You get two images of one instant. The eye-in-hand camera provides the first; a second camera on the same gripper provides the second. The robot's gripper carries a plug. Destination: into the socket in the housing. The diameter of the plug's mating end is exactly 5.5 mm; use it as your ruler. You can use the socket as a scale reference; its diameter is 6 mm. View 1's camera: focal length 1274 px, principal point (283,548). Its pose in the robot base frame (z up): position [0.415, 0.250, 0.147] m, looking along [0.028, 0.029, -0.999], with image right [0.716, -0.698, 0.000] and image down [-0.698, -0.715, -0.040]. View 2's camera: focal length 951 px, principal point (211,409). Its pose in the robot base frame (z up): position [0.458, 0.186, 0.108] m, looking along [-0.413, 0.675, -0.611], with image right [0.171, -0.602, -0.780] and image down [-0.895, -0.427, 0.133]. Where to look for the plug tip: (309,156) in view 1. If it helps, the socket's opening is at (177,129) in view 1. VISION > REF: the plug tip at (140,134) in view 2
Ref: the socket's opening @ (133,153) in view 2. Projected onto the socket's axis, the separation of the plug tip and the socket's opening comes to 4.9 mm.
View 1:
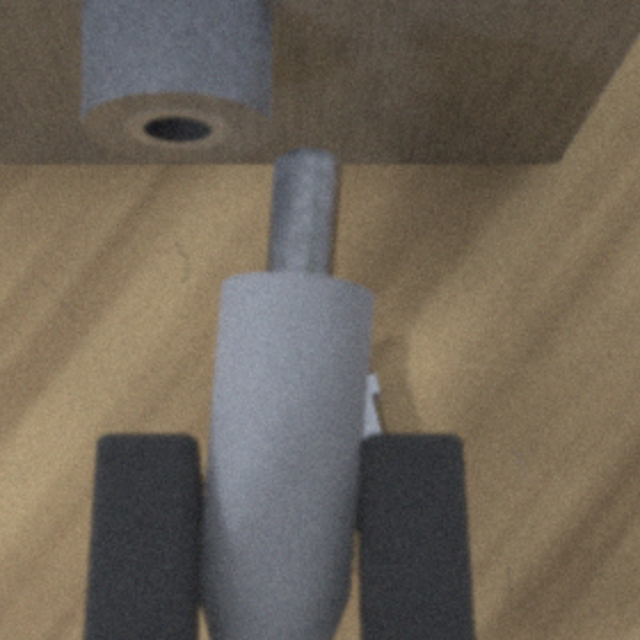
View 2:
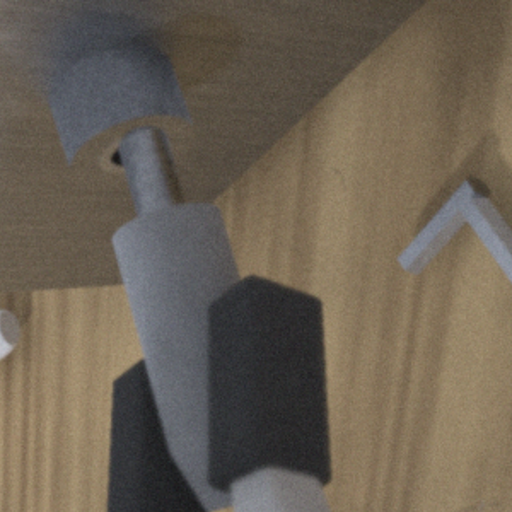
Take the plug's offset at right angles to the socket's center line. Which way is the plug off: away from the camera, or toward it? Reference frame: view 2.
toward

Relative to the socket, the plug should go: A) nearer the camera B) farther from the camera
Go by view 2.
B

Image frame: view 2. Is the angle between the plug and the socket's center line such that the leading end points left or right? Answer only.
Right

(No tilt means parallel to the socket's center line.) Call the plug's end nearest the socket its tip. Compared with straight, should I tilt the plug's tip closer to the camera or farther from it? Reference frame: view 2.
Farther from the camera.

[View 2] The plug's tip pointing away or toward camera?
toward

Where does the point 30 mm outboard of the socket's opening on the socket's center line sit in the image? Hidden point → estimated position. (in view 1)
(176,476)

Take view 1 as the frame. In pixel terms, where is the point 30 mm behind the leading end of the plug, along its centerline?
(278,528)

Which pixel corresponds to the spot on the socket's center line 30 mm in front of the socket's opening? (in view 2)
(208,374)

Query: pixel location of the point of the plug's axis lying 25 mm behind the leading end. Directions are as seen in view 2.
(201,349)

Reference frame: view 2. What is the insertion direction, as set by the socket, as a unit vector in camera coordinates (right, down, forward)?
[-0.31, -0.93, 0.19]

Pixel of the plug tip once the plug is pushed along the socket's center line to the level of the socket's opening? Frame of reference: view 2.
(127,95)

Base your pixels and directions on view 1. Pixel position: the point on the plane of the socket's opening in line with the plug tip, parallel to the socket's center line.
(309,96)

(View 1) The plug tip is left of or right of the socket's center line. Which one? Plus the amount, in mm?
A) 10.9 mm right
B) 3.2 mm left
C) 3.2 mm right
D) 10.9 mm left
A

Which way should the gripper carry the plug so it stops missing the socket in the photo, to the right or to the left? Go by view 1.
It should carry it to the left.
